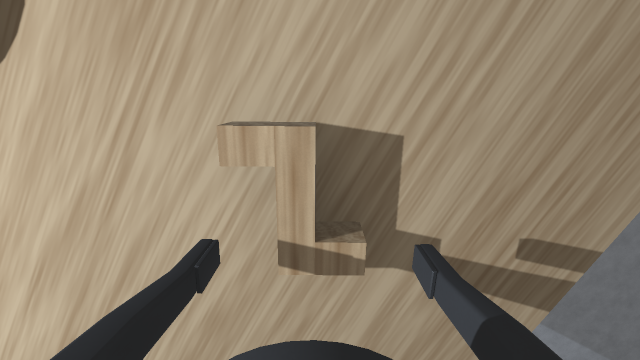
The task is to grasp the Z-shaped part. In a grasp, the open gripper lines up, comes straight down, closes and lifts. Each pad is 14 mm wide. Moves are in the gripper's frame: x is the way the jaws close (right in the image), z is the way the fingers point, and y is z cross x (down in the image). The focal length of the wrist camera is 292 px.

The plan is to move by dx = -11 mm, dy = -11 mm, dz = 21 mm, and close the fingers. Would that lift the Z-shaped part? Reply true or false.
true
